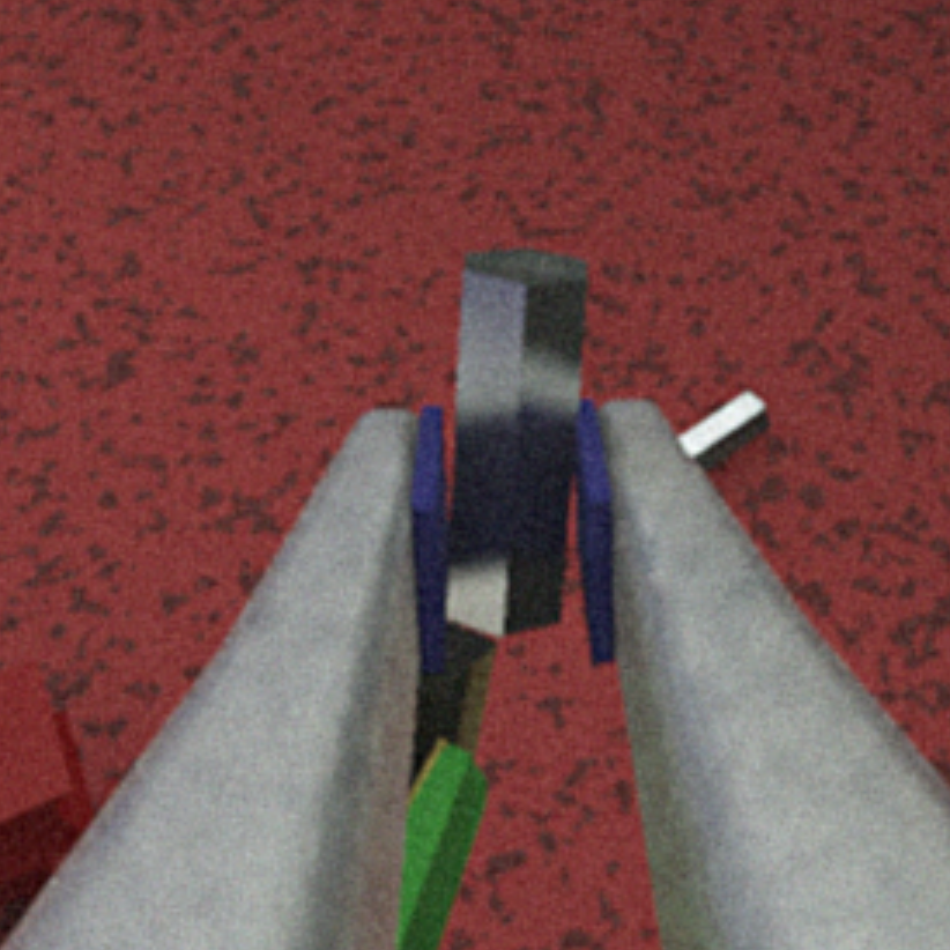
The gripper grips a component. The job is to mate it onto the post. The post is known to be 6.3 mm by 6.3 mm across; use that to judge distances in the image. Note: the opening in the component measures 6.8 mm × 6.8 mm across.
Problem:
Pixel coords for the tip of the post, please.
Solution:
(457, 644)
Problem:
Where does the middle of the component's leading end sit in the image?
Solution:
(503, 606)
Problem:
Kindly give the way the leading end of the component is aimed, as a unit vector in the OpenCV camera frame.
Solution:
[-0.08, 0.95, 0.29]
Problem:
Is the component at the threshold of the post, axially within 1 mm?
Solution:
no
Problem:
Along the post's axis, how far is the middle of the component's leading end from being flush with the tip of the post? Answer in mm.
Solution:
7 mm
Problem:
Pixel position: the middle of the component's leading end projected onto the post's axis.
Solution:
(467, 589)
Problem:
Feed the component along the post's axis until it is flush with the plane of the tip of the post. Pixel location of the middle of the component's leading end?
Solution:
(493, 662)
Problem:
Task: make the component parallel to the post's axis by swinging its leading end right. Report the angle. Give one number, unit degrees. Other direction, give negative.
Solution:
-6
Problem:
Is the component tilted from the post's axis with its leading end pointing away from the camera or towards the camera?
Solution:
towards
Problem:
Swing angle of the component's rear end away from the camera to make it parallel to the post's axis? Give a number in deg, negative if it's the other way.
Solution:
-4
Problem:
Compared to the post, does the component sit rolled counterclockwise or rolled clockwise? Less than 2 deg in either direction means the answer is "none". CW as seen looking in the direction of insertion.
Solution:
clockwise
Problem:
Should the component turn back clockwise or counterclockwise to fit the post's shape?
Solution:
counterclockwise
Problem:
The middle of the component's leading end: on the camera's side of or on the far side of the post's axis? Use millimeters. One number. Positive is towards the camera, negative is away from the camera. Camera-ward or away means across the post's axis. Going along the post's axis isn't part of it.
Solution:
2
